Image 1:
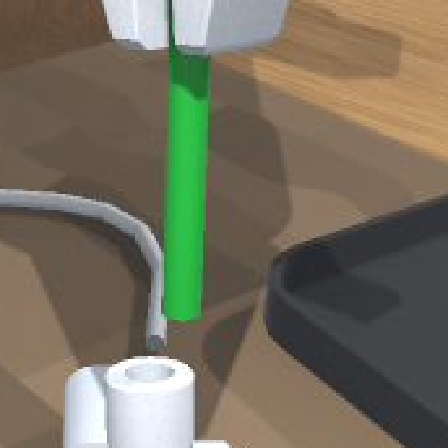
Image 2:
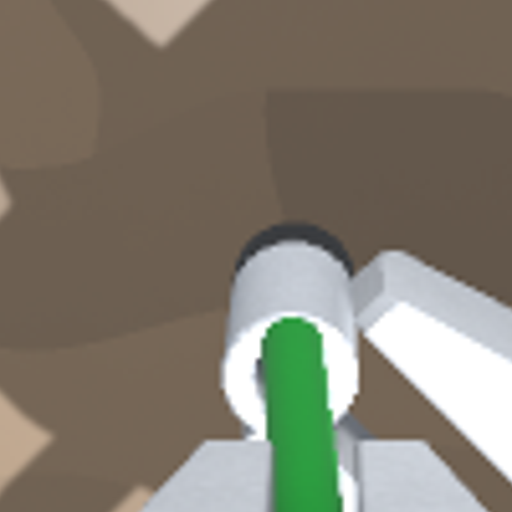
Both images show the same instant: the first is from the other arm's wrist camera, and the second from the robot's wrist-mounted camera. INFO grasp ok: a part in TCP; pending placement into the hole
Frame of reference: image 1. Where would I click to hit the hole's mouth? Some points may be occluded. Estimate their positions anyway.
(149, 372)
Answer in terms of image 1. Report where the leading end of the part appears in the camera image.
(181, 314)
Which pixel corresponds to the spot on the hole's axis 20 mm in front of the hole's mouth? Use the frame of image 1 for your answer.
(146, 219)
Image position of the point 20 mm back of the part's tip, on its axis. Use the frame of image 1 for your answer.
(186, 162)
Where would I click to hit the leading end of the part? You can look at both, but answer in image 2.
(292, 344)
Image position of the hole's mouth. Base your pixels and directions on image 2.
(289, 378)
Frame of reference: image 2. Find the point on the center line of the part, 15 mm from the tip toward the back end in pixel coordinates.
(298, 420)
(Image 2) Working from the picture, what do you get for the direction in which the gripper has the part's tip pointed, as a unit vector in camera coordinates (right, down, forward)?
[-0.04, -0.30, 0.95]
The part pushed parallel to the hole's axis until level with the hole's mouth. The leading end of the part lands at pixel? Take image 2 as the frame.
(293, 315)
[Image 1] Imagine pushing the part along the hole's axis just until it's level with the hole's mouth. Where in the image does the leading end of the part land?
(181, 360)
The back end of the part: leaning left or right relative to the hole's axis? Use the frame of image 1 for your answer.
right
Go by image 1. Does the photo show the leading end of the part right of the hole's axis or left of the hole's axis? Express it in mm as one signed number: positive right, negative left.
4
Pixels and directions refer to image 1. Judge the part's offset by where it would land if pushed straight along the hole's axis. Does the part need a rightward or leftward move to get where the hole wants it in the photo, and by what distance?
Leftward, 4 mm
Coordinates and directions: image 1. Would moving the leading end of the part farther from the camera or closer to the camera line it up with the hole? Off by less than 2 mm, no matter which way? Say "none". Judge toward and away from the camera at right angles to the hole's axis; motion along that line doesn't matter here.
closer
